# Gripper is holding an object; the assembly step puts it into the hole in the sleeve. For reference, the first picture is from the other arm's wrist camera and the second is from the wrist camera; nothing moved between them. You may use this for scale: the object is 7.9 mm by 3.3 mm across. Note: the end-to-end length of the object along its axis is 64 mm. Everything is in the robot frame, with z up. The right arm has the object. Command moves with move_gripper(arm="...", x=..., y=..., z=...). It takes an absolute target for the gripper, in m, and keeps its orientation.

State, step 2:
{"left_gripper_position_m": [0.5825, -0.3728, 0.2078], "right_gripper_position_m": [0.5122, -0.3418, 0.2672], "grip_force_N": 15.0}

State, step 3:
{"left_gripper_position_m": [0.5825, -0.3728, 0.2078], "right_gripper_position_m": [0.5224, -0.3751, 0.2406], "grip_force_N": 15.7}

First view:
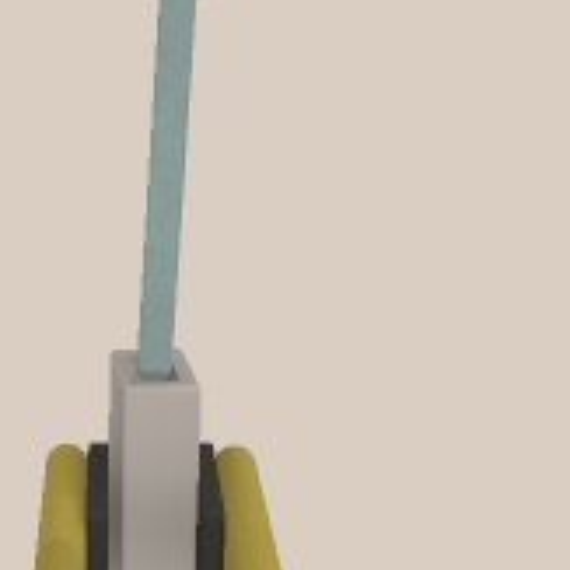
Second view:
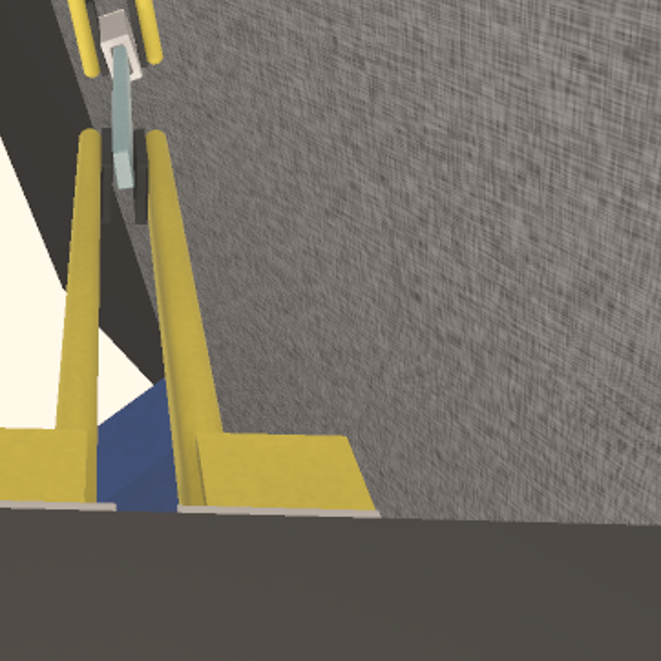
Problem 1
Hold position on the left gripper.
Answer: move_gripper(arm="left", x=0.5825, y=-0.3728, z=0.2078)
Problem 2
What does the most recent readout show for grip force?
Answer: 15.7 N
